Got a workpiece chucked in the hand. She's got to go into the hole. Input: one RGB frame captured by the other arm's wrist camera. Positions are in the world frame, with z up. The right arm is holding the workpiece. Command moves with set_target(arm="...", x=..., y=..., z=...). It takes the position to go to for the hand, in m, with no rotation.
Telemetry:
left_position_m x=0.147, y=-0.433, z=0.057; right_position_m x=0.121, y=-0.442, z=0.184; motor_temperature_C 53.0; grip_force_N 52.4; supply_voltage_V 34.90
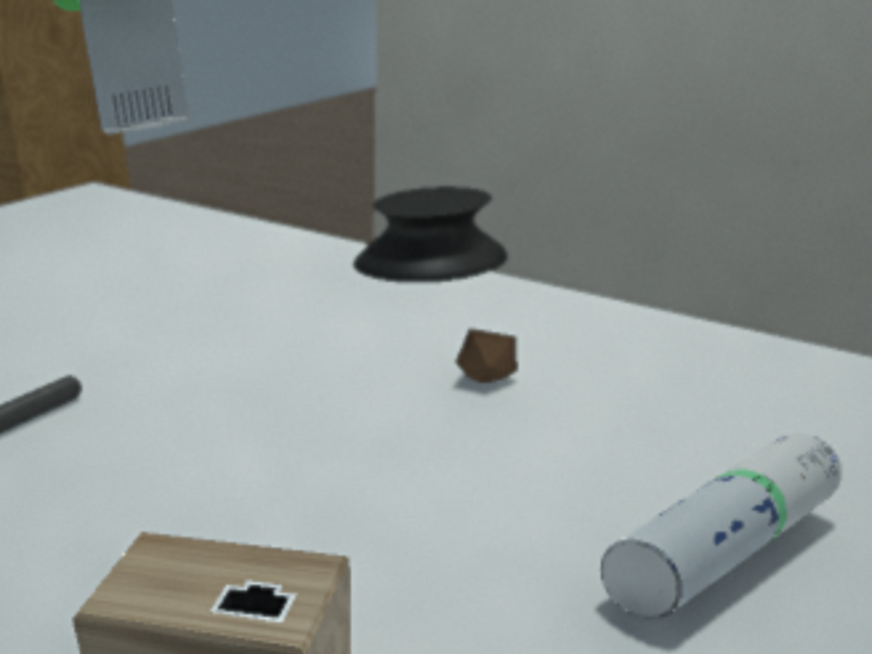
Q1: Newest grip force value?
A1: 52.4 N
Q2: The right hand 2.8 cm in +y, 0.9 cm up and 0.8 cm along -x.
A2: set_target(arm="right", x=0.113, y=-0.414, z=0.193)
